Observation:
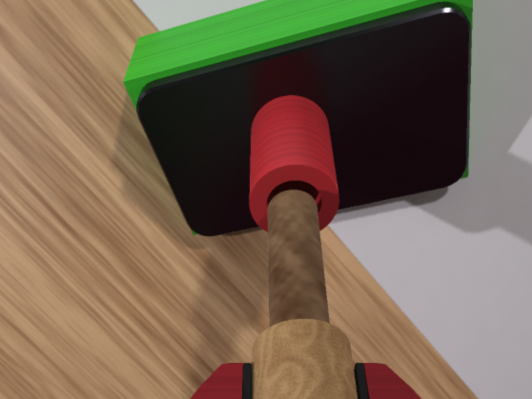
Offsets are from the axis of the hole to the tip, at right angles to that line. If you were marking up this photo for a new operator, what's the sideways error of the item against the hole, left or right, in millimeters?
Left, 0.7 mm
